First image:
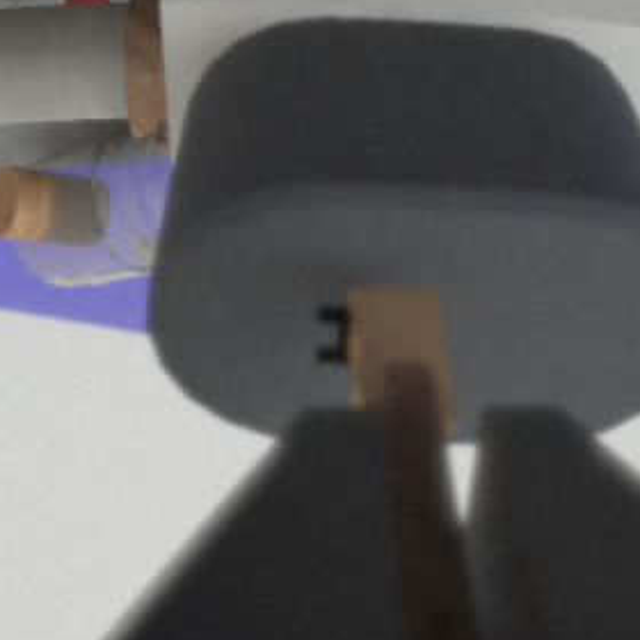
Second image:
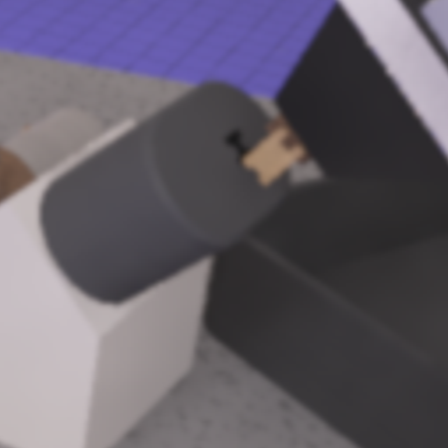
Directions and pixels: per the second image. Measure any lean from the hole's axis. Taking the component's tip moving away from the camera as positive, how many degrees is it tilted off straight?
3°
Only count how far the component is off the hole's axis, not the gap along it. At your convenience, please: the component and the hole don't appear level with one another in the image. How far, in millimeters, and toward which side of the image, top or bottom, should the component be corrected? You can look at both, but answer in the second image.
Toward the top, 4.8 mm
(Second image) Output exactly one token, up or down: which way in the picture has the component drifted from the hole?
down
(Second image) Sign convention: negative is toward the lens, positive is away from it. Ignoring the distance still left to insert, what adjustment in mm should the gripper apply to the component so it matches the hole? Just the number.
1.7
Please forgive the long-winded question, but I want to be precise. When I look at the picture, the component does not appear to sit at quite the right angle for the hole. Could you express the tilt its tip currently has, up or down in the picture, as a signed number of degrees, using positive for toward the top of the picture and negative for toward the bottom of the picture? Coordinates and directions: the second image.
-9°
